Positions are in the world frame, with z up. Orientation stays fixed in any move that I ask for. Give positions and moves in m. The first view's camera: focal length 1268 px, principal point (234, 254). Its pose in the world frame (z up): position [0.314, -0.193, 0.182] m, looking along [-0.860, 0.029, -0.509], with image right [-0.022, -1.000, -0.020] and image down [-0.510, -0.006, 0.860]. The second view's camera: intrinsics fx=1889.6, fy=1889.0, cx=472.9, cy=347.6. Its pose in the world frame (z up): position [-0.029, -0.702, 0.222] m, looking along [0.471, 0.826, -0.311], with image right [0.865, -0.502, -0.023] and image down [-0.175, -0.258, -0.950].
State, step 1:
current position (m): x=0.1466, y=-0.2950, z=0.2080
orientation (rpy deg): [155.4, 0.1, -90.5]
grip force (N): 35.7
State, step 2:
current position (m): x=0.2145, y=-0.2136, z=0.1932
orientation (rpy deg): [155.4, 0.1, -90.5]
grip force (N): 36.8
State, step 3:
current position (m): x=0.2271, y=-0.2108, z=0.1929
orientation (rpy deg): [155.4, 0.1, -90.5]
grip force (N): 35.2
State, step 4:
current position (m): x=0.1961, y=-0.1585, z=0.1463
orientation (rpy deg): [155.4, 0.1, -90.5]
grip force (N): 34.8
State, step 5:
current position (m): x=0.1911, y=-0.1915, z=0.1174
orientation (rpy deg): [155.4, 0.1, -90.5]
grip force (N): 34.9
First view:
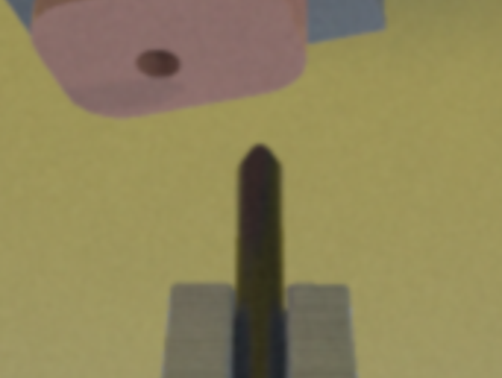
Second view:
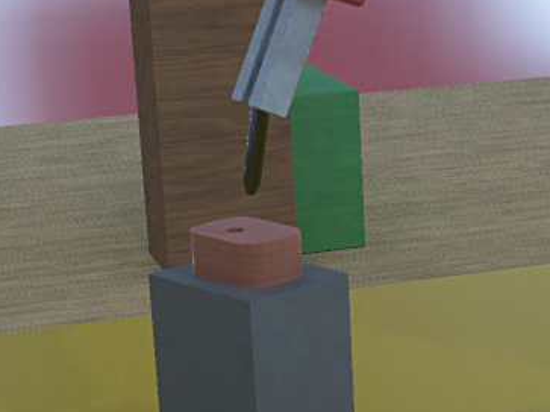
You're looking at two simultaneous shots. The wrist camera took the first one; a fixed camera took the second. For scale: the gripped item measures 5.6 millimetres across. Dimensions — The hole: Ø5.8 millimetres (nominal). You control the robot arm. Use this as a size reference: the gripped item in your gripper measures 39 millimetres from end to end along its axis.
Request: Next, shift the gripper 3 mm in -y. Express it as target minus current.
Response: x=0.0000, y=-0.0030, z=0.0000

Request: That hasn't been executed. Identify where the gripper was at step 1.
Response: x=0.1466, y=-0.2950, z=0.2080
